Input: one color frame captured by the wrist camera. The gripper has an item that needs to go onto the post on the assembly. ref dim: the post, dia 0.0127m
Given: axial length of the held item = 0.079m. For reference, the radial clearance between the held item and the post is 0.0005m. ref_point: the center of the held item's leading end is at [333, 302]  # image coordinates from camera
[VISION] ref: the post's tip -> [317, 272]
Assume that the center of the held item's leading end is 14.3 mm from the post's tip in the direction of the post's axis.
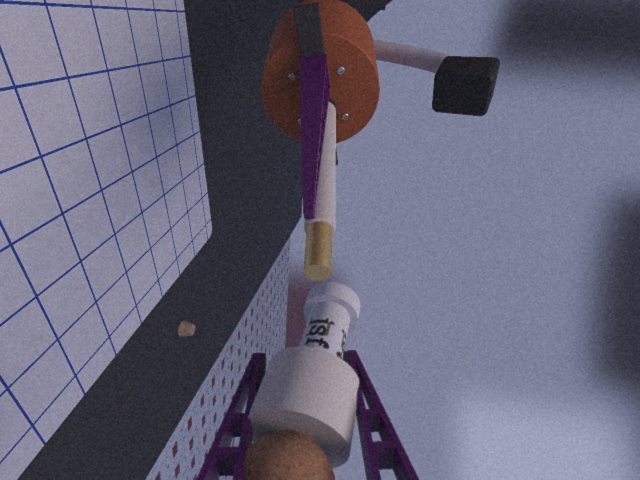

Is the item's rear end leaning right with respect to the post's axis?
no

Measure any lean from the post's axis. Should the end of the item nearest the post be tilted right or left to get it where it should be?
left

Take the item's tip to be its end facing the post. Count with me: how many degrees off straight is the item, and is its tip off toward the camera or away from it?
17.7 degrees, away from the camera.

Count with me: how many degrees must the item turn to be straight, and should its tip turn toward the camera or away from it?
17.7 degrees, toward the camera.

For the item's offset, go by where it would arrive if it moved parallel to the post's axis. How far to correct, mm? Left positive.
7 mm

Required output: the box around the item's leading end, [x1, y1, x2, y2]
[308, 281, 360, 321]

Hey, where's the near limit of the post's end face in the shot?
[317, 264]

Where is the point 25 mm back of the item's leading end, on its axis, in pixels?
[321, 349]

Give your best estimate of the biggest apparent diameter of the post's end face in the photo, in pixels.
28

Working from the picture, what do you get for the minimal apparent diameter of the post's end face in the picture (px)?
15

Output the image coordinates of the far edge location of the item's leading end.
[331, 320]

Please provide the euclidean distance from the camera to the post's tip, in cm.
15.7 cm

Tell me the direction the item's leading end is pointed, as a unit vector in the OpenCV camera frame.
[0.23, -0.55, 0.80]

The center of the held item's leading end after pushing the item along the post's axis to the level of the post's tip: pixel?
[334, 273]
